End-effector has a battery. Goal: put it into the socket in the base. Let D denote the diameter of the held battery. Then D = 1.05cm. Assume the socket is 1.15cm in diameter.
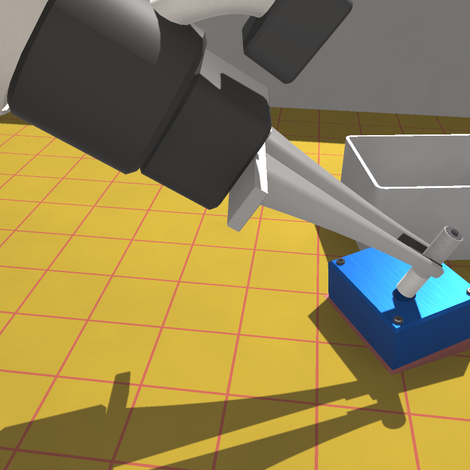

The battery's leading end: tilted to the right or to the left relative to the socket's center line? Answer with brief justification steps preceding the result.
Leading end at (404, 290)
30 mm back along its center line: (437, 252)
If it were straight, that would be at (408, 245)
The difference has a component of 29.4 px to the right
At about 2.07 px/mm, that's 29.4 / 2.07 = 14.2 mm
Its back end leans asin(14.2 / 30) = 28° that way, so its leading end points to the left
Answer: Left
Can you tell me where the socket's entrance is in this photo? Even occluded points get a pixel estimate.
(404, 294)
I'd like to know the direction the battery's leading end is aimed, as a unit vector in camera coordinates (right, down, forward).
[-0.38, 0.71, 0.59]
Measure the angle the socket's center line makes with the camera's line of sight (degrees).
50
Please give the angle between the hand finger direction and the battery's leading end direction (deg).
80
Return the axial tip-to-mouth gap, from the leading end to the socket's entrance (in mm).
2.4
